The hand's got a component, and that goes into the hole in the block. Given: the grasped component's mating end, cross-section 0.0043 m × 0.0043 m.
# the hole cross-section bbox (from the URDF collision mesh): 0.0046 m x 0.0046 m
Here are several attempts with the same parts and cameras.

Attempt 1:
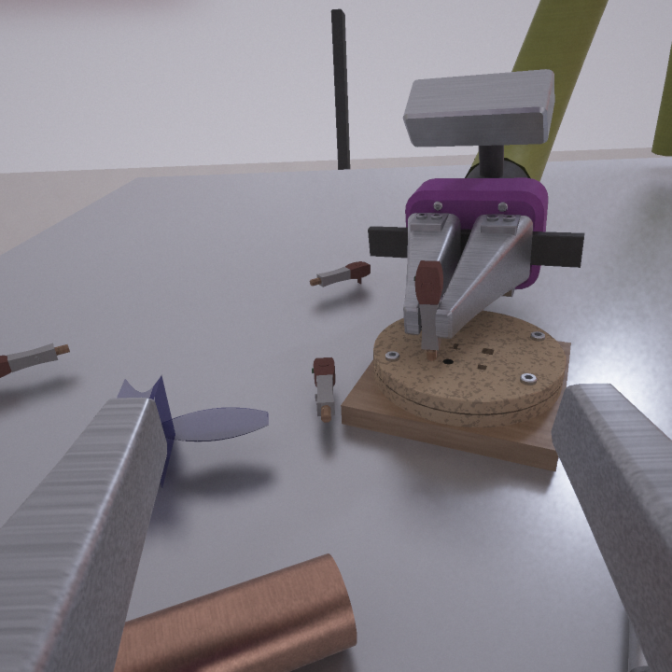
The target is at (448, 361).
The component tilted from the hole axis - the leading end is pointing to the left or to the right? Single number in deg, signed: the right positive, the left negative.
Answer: 3
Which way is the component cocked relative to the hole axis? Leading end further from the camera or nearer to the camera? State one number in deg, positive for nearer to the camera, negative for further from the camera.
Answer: -4
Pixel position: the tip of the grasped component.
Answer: (431, 358)

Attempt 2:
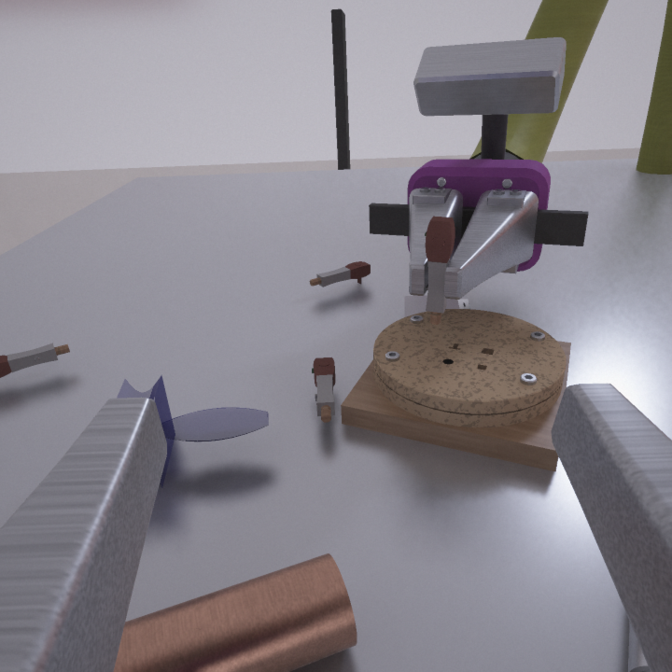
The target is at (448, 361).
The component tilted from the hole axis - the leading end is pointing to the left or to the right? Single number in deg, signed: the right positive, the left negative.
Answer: -1
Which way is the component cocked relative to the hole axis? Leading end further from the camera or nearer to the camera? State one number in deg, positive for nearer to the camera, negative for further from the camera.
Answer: 0
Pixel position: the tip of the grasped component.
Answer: (435, 322)

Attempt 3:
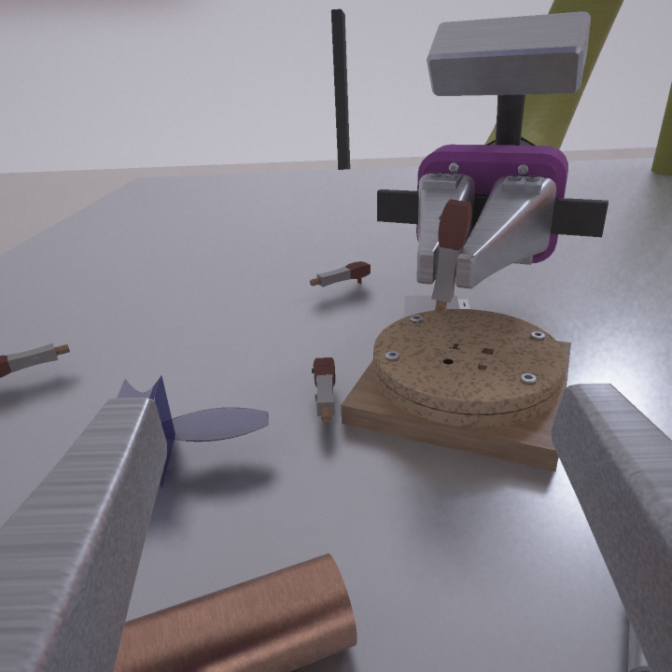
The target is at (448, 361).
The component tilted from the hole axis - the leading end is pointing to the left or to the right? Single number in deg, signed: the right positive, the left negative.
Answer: -6
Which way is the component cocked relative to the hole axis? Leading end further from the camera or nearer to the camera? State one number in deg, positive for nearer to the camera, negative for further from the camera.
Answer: -2
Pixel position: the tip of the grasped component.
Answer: (440, 311)

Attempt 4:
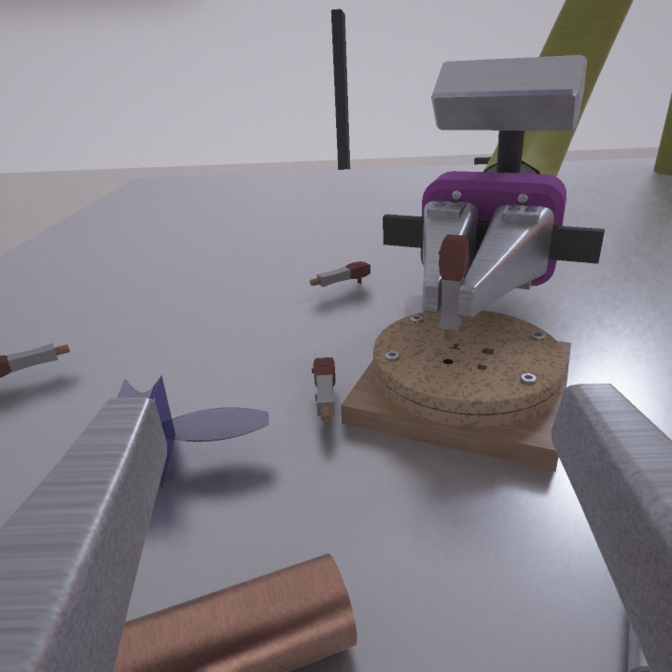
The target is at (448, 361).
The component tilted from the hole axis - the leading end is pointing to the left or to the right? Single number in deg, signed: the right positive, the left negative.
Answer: 0
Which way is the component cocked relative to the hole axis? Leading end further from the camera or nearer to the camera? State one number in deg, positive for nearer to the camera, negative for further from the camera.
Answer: 0
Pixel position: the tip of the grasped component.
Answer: (449, 339)

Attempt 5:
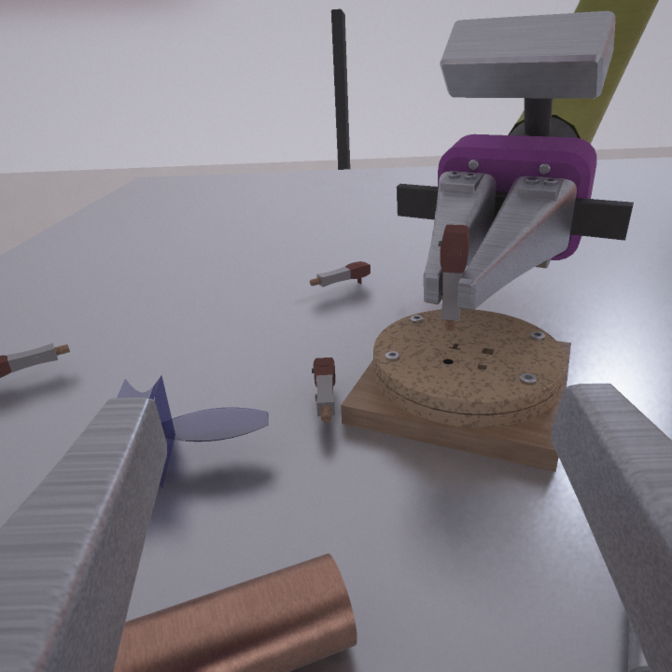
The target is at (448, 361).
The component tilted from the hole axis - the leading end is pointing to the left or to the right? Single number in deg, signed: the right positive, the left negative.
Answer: 0
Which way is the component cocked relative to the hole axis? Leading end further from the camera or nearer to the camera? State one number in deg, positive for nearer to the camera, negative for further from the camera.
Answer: -10
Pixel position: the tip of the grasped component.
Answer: (449, 328)

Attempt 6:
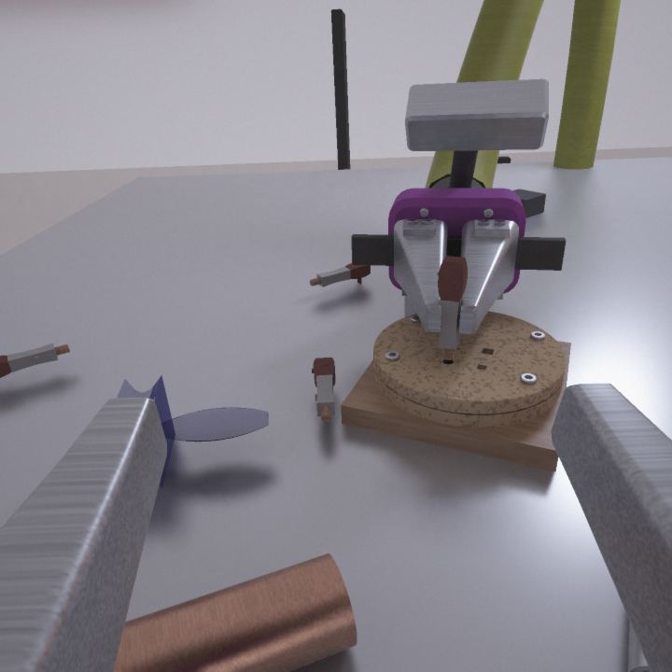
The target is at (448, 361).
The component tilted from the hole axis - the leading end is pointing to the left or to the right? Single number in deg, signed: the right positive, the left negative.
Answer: 0
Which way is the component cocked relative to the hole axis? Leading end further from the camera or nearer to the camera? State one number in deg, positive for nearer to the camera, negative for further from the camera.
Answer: 0
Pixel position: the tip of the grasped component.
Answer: (448, 357)

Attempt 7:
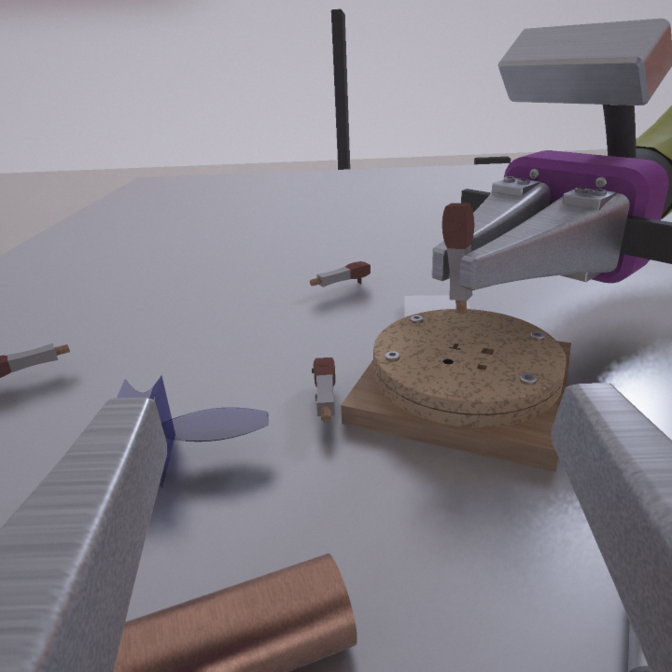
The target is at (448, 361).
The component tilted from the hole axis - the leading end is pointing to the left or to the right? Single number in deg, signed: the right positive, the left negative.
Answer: 5
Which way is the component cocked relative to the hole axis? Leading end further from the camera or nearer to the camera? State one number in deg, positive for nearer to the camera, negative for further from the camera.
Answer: 3
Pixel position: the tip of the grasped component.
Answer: (461, 312)

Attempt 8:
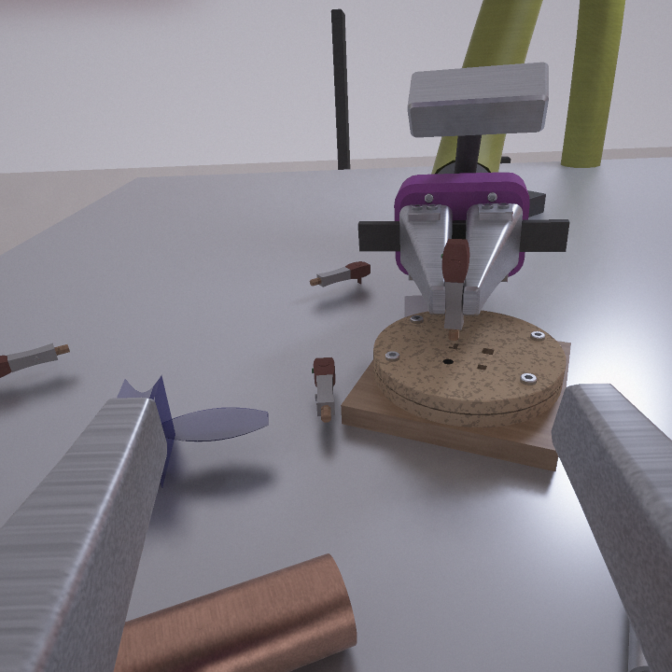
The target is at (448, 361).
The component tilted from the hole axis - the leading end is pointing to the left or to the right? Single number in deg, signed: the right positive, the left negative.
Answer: 1
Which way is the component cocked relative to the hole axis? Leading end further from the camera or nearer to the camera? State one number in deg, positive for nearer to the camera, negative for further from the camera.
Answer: -1
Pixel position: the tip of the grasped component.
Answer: (453, 338)
